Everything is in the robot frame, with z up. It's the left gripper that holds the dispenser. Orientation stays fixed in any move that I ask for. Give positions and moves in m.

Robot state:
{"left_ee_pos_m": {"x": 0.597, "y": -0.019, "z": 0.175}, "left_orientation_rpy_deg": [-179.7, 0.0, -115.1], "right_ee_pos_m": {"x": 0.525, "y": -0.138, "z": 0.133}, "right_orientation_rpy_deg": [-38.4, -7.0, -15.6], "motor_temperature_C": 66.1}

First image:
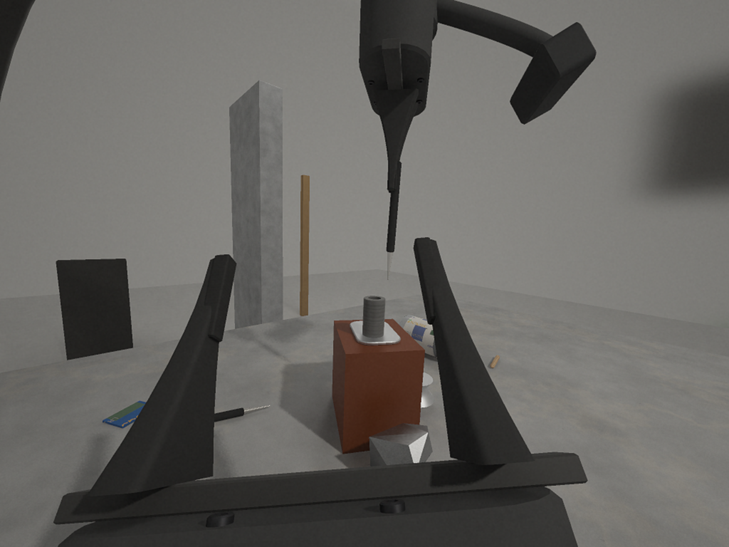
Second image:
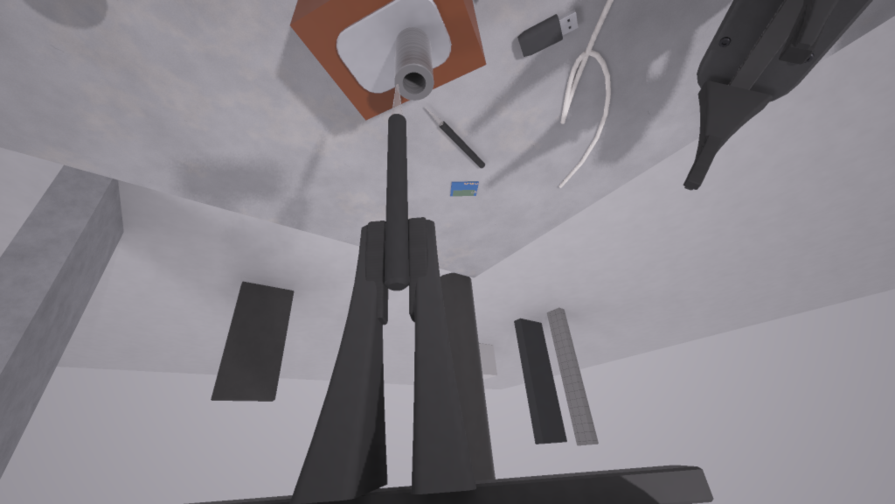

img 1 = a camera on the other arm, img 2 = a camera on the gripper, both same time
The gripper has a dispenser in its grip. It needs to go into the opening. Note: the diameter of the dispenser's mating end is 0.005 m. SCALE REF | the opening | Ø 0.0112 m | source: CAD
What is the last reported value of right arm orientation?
[-38.4, -7.0, -15.6]
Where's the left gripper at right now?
{"x": 0.597, "y": -0.019, "z": 0.175}
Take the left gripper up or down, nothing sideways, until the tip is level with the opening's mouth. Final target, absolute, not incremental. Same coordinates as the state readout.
{"x": 0.597, "y": -0.019, "z": 0.159}
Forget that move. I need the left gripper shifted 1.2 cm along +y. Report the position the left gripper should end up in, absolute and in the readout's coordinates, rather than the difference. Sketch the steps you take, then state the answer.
Now at {"x": 0.597, "y": -0.019, "z": 0.175}
Move by {"x": 0.000, "y": 0.012, "z": 0.000}
x: 0.597 + 0.000 = 0.597
y: -0.019 + 0.012 = -0.007
z: 0.175 + 0.000 = 0.175
So: {"x": 0.597, "y": -0.007, "z": 0.175}
